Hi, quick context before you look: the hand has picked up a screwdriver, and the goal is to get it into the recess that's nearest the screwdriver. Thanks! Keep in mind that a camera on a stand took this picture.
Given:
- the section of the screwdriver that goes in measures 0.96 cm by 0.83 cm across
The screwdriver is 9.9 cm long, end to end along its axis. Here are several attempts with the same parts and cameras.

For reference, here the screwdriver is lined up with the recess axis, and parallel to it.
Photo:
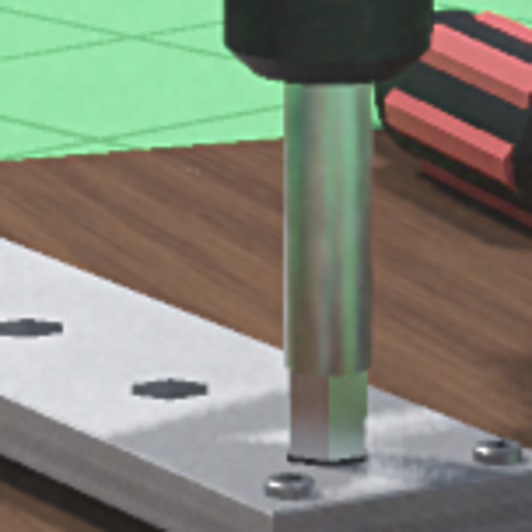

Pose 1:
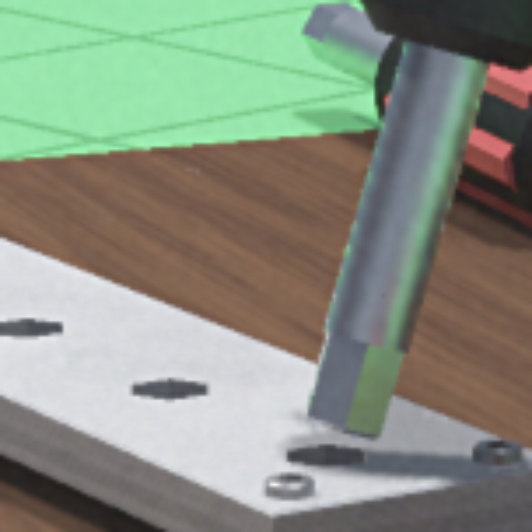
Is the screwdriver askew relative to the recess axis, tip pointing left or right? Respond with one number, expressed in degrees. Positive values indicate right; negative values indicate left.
-15.8

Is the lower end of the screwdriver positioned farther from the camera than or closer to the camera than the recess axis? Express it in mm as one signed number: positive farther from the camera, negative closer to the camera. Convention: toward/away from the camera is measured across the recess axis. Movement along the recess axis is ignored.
-1

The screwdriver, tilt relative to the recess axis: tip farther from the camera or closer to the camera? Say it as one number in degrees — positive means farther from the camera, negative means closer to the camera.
-10.5

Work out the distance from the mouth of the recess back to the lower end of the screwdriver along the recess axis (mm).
3

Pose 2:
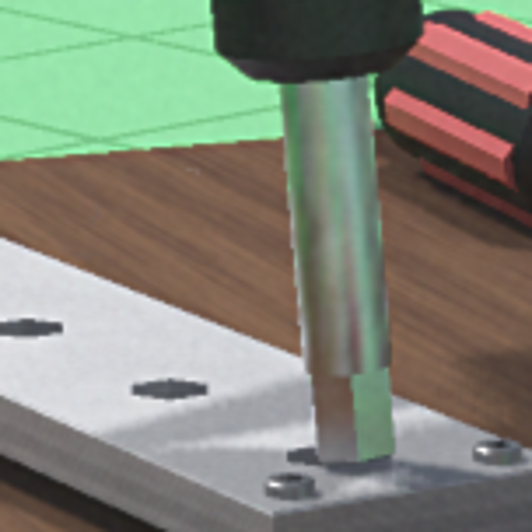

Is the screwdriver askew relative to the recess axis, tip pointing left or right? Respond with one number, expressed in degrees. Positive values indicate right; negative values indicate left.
+5.0

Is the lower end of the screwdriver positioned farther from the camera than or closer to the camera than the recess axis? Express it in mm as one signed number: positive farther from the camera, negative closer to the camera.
-4

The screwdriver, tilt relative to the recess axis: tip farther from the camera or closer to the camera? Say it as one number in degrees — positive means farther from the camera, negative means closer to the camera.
-1.7

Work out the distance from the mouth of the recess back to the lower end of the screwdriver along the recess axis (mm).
1

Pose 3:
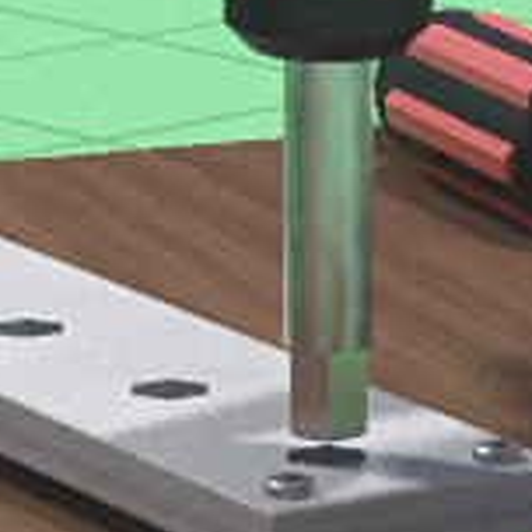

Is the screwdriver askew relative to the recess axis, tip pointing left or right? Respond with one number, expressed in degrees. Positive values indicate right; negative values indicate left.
+0.1

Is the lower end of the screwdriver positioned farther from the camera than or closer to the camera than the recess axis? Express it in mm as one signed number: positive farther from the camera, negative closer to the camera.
0

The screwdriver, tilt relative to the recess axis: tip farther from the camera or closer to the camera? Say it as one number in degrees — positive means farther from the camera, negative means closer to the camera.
+0.2

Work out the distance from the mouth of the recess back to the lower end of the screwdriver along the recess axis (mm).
3

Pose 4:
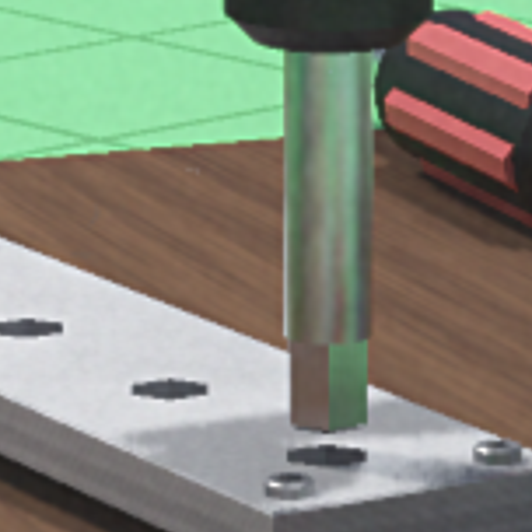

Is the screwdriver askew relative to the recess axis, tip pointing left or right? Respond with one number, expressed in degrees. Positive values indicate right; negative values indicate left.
0.0

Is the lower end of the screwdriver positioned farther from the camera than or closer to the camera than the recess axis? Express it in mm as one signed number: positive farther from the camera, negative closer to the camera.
0

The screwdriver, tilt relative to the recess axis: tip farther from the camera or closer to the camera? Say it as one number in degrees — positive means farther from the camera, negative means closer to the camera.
0.0

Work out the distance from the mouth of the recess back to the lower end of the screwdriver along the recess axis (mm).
4

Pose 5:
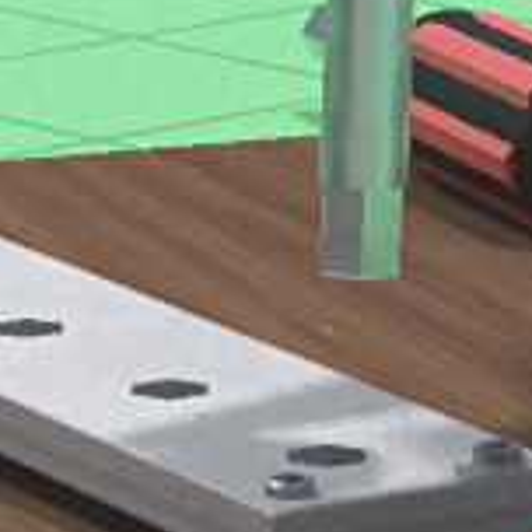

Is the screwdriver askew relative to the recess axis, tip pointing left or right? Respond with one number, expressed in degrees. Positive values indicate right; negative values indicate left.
-2.3

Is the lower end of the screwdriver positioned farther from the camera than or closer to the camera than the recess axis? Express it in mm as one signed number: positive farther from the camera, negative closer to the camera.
+2

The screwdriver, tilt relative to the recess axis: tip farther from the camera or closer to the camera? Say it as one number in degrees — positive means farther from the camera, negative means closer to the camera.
-1.6

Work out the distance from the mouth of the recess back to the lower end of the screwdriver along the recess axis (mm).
20

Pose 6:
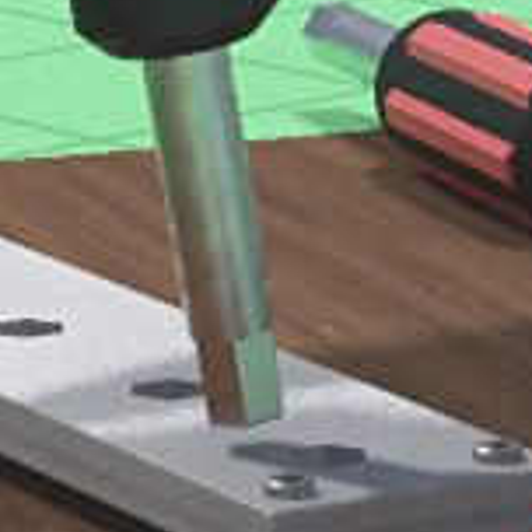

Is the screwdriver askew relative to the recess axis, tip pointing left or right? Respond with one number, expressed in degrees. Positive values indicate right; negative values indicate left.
+9.3

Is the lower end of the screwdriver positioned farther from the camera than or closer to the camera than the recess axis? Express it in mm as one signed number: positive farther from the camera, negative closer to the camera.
+3

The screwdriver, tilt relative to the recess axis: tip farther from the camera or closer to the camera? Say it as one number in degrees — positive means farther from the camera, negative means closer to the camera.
+1.2

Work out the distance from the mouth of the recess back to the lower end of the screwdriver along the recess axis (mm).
3

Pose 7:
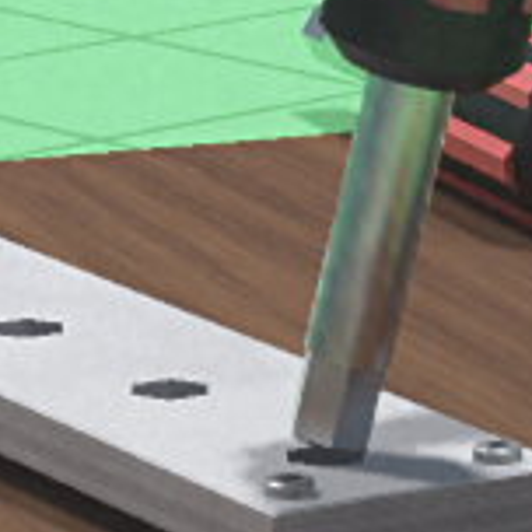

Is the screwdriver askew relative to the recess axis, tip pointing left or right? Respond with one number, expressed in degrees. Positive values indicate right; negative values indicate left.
-12.7

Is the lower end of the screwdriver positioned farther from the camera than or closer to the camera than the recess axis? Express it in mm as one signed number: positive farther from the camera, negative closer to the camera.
0

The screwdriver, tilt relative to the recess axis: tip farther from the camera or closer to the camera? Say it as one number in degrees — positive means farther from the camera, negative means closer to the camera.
+2.8

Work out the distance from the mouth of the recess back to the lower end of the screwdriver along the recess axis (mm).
2
